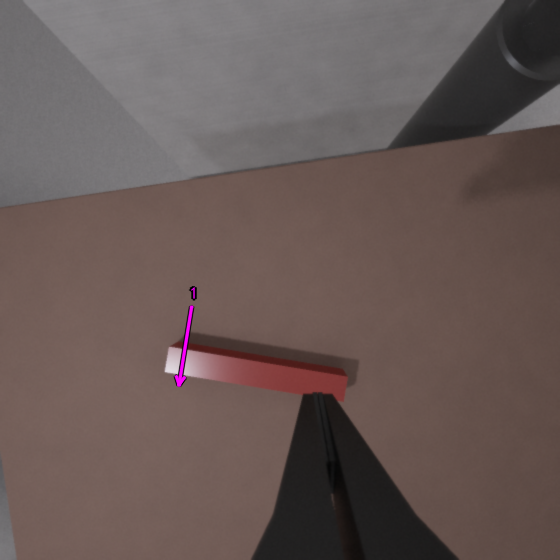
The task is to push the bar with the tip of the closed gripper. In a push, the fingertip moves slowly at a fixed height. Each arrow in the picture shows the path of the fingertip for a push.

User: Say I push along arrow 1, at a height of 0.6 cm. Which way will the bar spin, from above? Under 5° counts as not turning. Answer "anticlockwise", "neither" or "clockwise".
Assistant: anticlockwise
